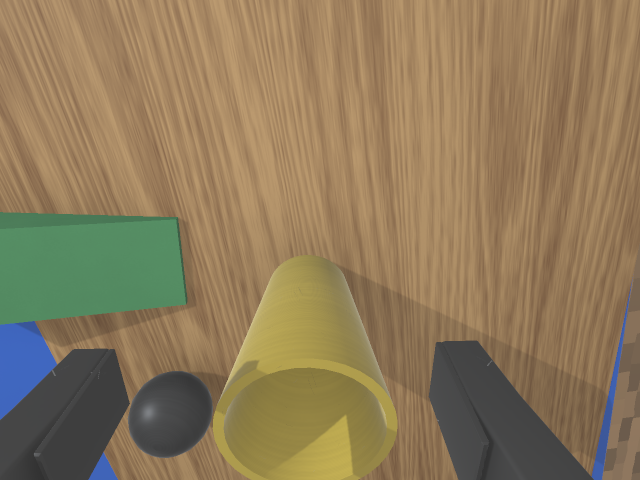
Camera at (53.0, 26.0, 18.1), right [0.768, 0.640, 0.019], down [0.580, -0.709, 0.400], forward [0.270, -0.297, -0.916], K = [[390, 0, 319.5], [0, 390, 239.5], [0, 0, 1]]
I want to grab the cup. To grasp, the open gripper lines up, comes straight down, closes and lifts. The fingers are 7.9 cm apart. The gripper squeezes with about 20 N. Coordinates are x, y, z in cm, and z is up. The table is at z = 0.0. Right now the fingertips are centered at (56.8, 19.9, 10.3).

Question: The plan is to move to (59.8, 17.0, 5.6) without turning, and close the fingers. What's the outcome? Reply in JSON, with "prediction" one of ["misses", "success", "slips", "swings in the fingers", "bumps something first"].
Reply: {"prediction": "success"}

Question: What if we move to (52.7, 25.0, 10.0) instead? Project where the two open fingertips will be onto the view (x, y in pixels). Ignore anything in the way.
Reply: (65, 99) and (470, 94)

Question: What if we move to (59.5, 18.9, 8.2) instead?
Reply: (208, 387) and (447, 382)

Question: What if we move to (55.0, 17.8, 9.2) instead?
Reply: (45, 361) and (324, 355)

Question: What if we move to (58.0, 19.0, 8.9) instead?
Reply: (166, 380) and (425, 374)

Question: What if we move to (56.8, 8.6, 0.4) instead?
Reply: (103, 370) and (241, 367)

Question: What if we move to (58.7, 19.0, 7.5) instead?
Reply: (196, 360) and (426, 354)

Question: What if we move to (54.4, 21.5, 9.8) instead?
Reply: (72, 271) and (405, 264)
